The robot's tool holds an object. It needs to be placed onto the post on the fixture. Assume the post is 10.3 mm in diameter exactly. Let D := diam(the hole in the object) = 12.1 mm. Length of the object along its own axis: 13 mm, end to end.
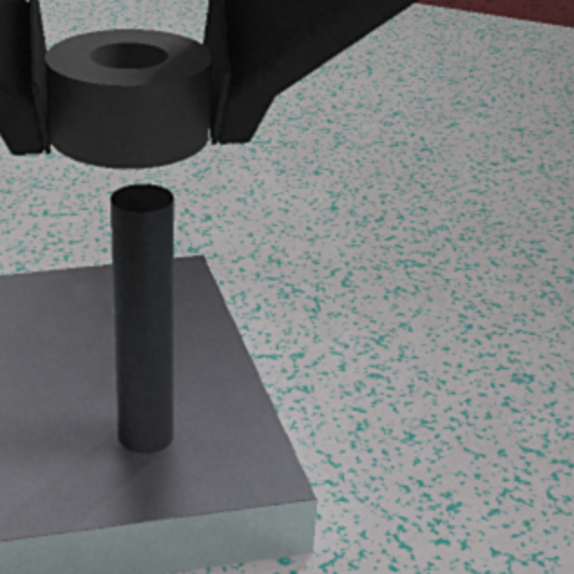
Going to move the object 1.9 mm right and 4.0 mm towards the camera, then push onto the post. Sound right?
Yes. It's already straight, so go ahead.
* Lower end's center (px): (128, 135)
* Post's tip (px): (142, 197)
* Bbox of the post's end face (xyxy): [110, 183, 174, 212]
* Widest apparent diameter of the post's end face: 64 px
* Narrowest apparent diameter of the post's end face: 29 px
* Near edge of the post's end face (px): (142, 212)
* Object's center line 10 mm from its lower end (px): (128, 76)
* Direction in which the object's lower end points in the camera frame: [0.00, 0.87, 0.49]
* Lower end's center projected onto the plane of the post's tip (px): (129, 186)
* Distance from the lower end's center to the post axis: 4.4 mm
